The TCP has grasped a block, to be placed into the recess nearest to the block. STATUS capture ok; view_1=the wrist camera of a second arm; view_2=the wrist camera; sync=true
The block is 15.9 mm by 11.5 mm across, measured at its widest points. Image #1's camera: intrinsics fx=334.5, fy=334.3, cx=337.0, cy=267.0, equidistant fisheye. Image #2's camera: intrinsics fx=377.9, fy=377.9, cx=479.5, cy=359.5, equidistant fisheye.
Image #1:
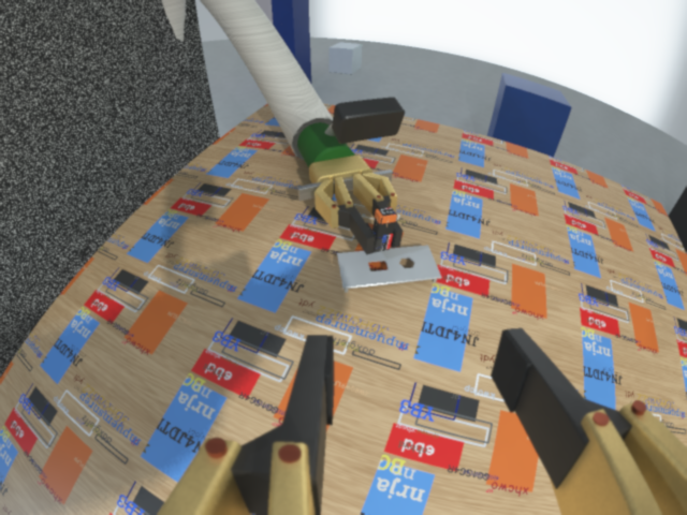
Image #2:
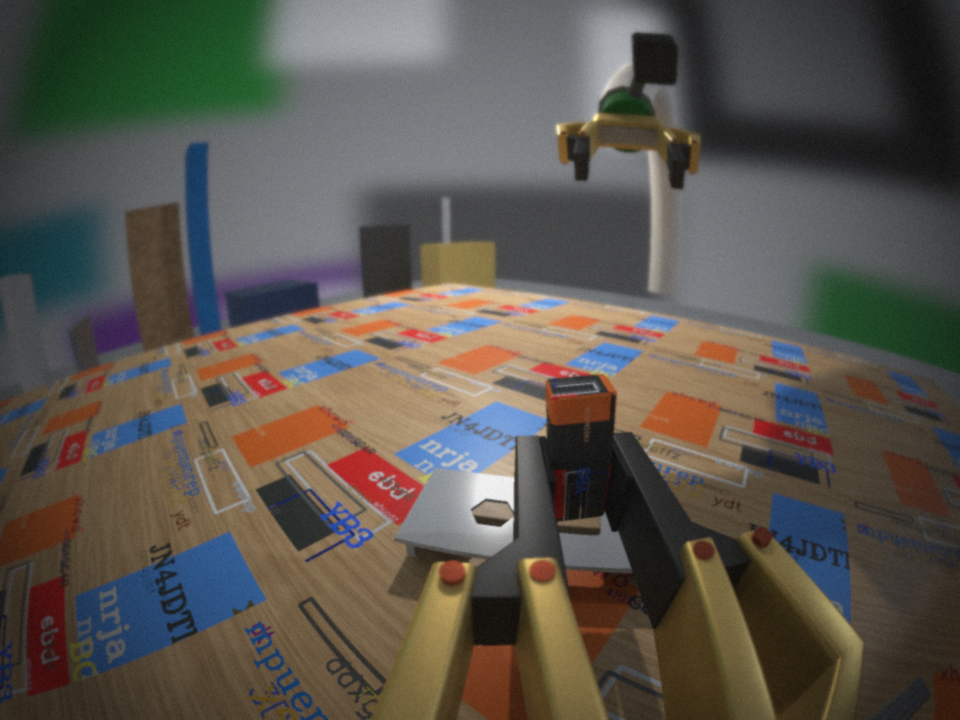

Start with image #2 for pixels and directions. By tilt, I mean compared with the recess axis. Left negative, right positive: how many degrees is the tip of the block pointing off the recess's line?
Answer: 3.9°

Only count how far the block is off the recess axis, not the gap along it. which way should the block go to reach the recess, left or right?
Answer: right

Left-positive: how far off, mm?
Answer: 1 mm

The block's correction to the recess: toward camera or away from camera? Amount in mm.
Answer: Away from camera, 9 mm.

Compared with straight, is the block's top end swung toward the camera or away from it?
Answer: The top end is swung toward the camera.

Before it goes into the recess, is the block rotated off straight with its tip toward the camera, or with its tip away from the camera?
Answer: It's rotated with its tip away from the camera.

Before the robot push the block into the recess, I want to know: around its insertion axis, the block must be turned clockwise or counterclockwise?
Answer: Clockwise

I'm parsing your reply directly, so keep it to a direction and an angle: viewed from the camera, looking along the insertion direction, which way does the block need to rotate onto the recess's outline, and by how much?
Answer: clockwise 11.7°

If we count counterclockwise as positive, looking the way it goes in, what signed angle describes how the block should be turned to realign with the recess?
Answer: -11.7°
